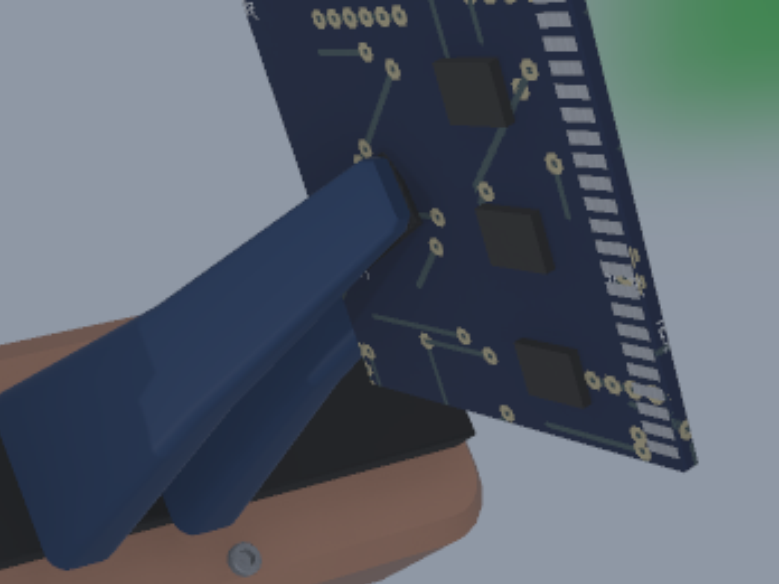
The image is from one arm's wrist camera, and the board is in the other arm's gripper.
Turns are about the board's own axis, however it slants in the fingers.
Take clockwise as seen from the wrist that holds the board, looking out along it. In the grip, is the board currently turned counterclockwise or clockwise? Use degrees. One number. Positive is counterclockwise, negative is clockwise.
-20
